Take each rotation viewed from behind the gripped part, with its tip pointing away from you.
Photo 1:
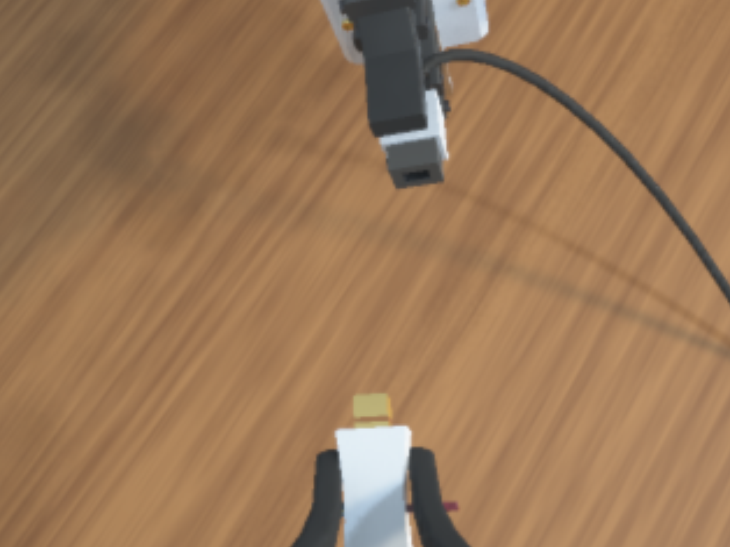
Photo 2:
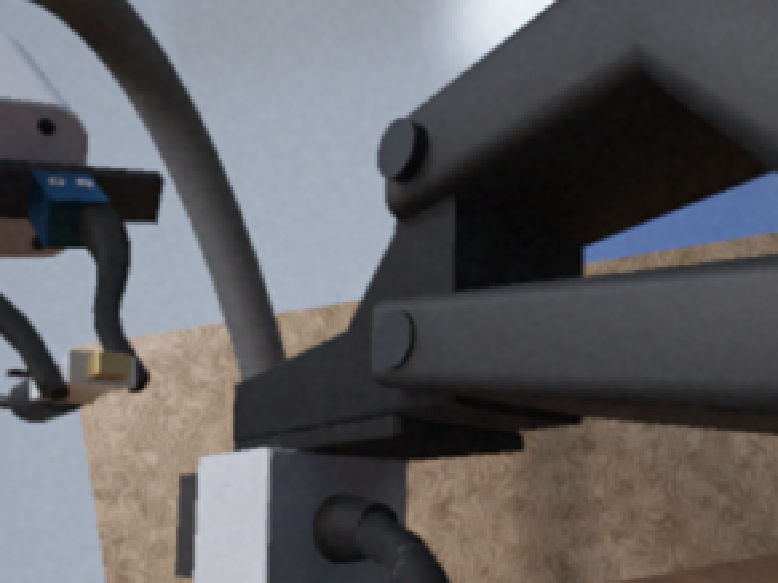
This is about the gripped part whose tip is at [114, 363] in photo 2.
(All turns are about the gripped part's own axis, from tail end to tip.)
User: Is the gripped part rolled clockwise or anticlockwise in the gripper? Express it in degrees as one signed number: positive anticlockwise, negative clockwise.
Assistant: +11
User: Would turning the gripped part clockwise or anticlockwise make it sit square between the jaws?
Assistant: clockwise
